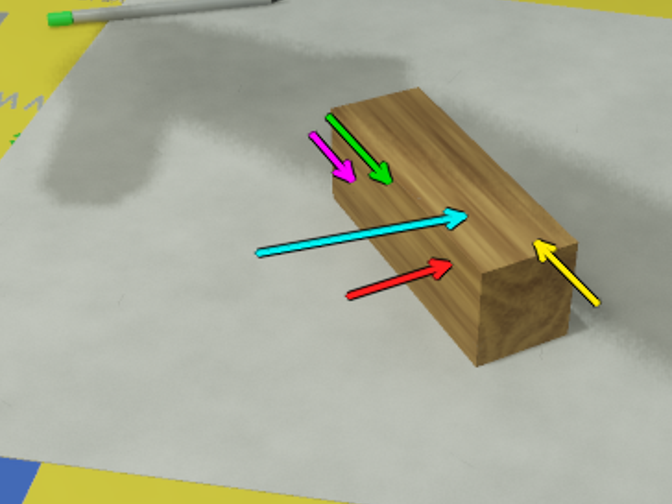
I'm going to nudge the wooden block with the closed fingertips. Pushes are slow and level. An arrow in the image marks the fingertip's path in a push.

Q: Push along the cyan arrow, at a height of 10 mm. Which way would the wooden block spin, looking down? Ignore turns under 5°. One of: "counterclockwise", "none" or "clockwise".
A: clockwise
